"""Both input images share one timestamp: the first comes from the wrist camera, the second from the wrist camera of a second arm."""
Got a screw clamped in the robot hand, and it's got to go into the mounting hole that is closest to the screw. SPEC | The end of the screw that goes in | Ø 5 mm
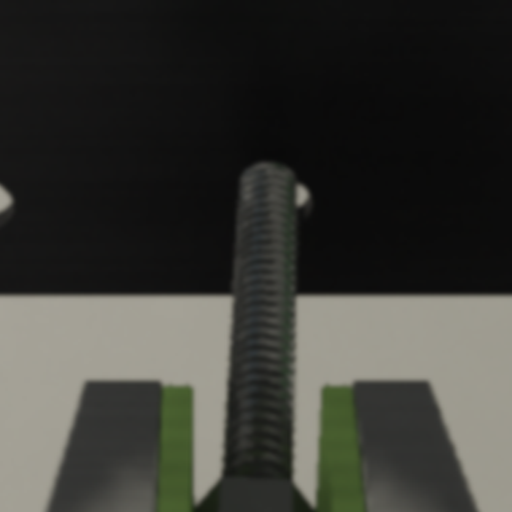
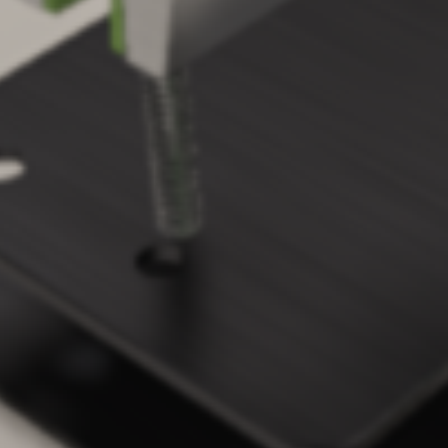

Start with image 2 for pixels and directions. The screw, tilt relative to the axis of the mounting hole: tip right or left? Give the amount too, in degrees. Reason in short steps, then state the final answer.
Tip at [179, 225]
20 mm back along its center line: [164, 78]
If it were straight, that would be at [172, 82]
The difference has a component of 7.2 px left
At about 9.47 px/mm, that's 7.2 / 9.47 = 0.8 mm
Its back end leans asin(0.8 / 20) = 2° that way, so its tip points right
Answer: Right, 2 degrees

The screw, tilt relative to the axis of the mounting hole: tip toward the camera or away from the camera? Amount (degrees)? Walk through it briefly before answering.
If it were straight, the screw would be seen about 49° from end-on
It's seen about 52° from end-on
Its back end leans 52 - 49 = 3° away from the camera, so its tip points toward the camera
Answer: Toward, 3 degrees

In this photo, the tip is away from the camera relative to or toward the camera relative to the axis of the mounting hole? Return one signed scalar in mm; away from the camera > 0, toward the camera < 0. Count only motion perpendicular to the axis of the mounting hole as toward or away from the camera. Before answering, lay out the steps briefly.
Image 2: tip at [179, 225], mounting hole at [160, 261]
Image 1: tip at [269, 183], mounting hole at [277, 205]
Let g be the gap along the axis, d the offset away from image 2's camera, and s the offset to the right in image 2
s ≈ 2.3 mm
In image 2 it looks 3.8 mm out along the axis: 0.75 g + 0.67 d = 3.8
In image 1 it looks -1.9 mm out along the axis: 0.65 g - 0.56 d - 0.51 s = -1.9
Solving: g = 1.9 mm, d = 3.5 mm
Answer: 3.5
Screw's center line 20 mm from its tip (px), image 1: [262, 361]
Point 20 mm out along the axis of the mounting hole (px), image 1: [288, 381]
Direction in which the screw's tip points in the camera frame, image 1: [0.06, -0.48, 0.87]
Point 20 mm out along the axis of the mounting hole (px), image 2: [151, 118]
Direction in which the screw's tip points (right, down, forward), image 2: [0.04, 0.80, 0.60]
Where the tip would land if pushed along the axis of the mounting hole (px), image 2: [179, 239]
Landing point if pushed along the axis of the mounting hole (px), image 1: [268, 168]

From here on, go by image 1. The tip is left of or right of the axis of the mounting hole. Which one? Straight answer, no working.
Left

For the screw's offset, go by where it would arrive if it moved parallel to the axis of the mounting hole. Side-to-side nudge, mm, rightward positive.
0.7 mm
